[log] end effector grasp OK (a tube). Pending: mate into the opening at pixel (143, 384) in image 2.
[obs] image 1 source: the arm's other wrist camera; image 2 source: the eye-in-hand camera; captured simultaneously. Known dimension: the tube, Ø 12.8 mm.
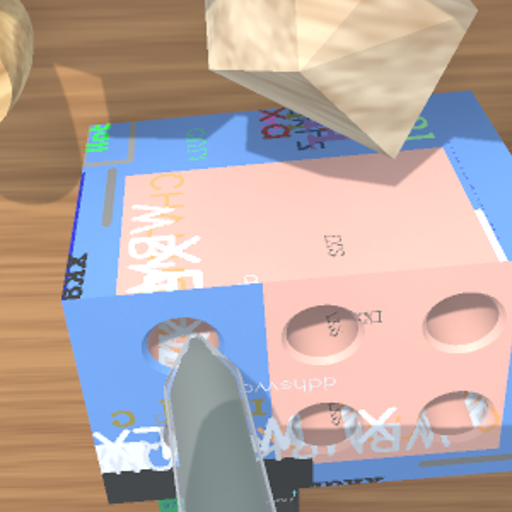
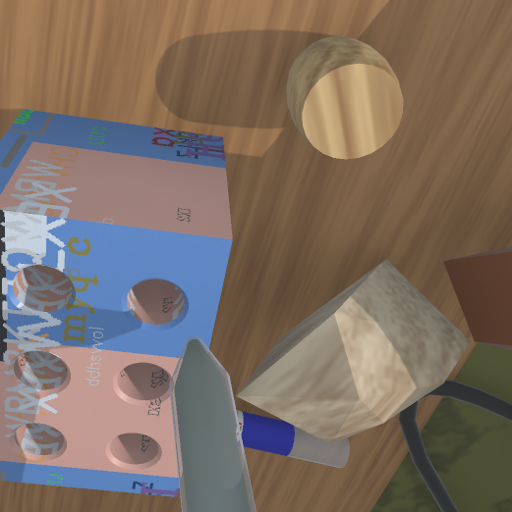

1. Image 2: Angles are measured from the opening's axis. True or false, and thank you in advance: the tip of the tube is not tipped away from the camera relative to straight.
True
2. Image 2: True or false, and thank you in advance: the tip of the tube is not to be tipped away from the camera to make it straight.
False
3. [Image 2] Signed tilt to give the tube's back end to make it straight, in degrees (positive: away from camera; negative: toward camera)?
-7°
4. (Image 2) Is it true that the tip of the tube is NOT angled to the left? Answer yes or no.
no
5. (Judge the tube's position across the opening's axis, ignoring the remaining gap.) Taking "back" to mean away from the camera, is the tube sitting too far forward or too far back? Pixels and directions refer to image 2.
too far forward
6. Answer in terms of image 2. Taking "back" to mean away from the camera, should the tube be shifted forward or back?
back
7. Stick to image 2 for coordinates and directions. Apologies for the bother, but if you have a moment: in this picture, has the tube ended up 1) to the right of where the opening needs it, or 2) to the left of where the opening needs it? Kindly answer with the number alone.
1
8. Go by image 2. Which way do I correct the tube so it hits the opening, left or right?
left
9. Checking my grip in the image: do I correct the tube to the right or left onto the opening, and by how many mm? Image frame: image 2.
Left, 11 mm
